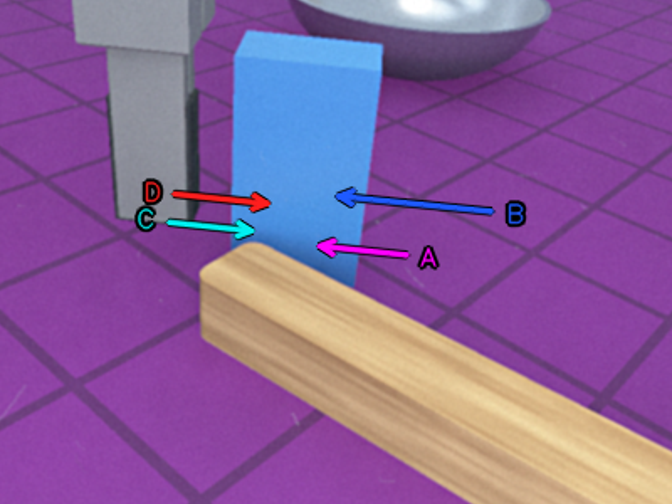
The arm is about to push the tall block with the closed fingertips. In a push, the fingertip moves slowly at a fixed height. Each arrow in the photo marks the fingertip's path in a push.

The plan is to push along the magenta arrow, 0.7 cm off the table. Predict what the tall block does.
It slides along with almost no turn.
